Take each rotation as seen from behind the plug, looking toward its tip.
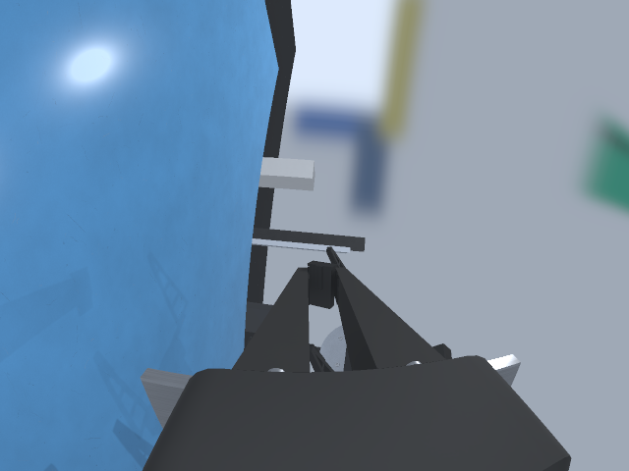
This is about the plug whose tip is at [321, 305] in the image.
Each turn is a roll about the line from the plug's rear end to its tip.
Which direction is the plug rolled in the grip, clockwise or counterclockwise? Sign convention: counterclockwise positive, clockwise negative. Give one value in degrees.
-29.7
